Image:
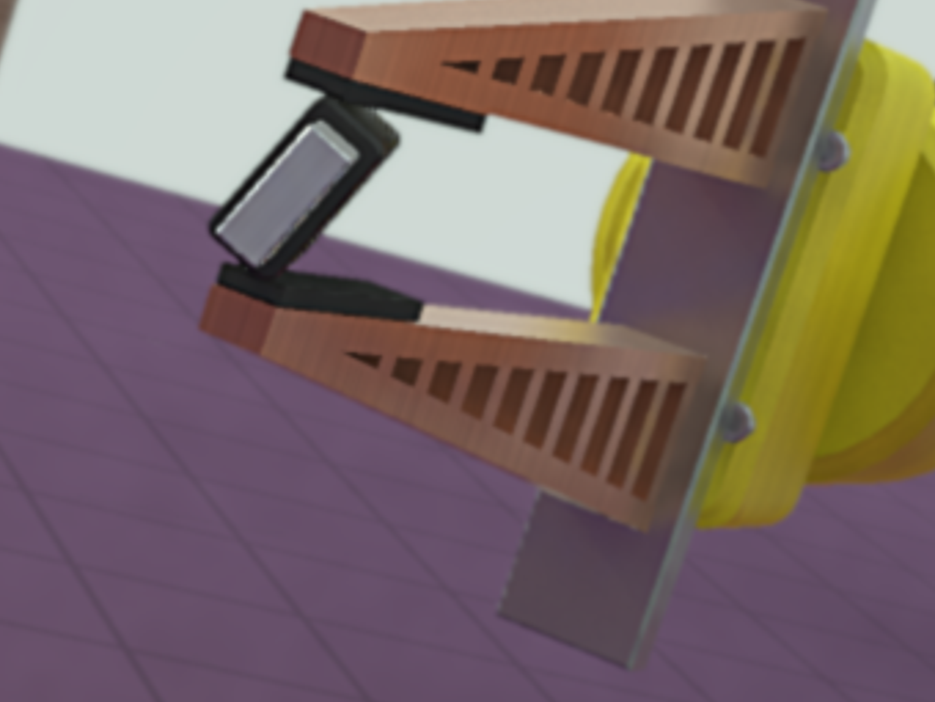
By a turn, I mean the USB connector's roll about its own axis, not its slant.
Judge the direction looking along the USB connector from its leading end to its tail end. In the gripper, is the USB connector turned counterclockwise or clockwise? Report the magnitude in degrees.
23 deg clockwise
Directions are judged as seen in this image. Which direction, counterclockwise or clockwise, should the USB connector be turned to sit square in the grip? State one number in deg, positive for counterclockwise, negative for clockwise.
23
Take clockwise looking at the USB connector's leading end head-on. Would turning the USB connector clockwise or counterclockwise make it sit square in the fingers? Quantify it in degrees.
23 deg counterclockwise
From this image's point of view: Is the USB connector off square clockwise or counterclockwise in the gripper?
clockwise
